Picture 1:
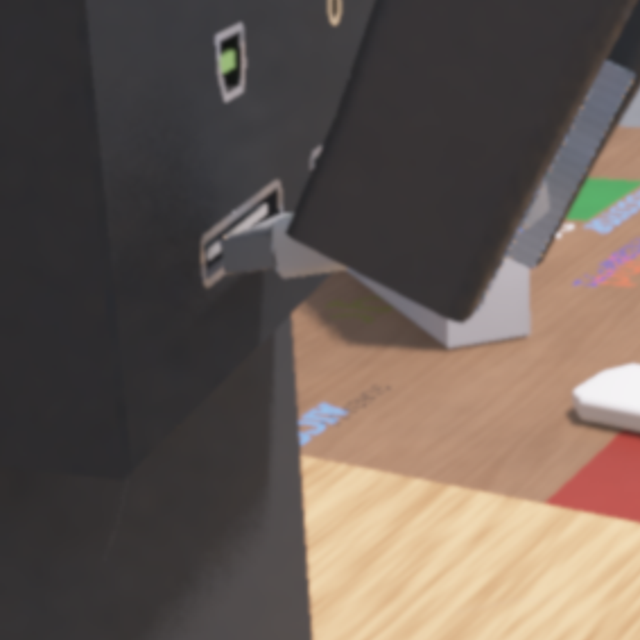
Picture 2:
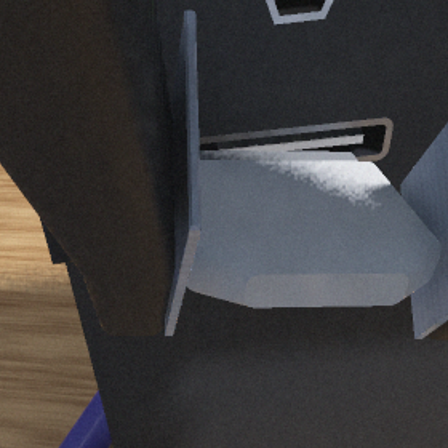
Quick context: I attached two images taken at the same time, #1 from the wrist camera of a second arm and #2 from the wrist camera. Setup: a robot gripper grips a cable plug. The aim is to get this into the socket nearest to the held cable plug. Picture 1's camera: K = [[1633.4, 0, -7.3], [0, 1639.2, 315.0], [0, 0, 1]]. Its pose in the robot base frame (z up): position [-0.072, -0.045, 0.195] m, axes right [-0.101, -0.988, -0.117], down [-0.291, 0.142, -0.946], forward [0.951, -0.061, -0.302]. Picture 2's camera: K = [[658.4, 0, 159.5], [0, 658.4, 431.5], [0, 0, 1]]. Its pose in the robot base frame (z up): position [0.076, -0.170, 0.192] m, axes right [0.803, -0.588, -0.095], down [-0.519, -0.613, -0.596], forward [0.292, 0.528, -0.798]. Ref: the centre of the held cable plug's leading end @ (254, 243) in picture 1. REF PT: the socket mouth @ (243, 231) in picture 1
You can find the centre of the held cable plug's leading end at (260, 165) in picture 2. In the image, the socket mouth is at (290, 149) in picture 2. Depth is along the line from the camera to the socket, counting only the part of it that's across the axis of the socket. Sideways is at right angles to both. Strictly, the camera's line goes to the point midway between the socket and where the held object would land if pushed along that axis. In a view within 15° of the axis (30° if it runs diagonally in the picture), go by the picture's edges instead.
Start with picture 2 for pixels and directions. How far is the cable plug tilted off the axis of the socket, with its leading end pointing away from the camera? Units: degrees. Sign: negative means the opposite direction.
+7

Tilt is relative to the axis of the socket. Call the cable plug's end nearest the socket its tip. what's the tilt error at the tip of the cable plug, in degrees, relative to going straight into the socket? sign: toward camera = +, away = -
-7°

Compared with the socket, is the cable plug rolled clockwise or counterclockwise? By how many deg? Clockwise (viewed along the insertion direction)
clockwise, 9°

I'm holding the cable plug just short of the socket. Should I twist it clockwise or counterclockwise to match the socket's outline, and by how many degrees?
Counterclockwise, 9 degrees.

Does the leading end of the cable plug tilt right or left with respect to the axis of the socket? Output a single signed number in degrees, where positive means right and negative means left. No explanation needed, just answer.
-7

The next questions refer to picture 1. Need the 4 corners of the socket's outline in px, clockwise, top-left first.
(203, 243), (278, 185), (280, 219), (206, 281)

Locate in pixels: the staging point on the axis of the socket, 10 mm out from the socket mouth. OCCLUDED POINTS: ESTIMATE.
(311, 232)

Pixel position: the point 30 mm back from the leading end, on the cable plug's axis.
(473, 210)

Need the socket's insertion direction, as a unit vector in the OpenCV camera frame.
[-0.87, -0.05, 0.49]

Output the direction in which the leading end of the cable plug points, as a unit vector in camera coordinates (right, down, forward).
[-0.88, 0.12, 0.45]

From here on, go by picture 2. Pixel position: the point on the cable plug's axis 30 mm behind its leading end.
(309, 257)

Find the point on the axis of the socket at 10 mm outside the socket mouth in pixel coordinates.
(300, 183)

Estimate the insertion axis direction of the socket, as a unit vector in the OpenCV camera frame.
[-0.03, -0.80, 0.60]

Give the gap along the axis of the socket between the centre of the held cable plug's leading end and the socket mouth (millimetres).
3.6 mm

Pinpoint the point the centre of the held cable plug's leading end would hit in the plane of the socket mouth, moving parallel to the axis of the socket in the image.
(257, 153)

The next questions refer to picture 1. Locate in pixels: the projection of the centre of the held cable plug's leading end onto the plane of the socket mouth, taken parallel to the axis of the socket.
(230, 242)
